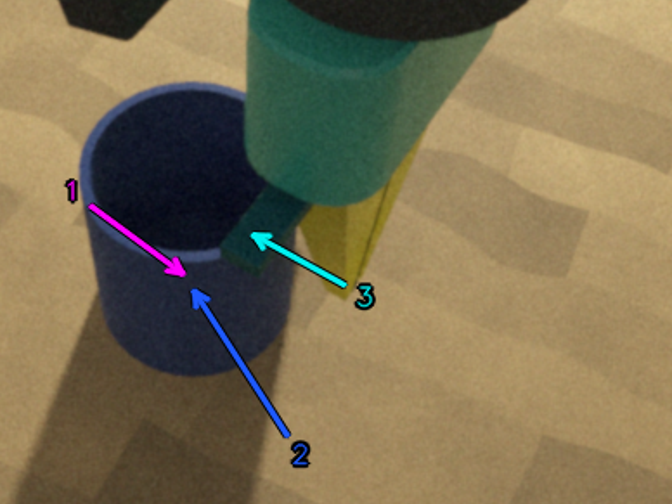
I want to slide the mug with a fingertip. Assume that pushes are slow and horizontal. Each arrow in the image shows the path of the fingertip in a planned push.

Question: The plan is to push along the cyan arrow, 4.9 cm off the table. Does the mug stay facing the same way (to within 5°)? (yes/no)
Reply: yes
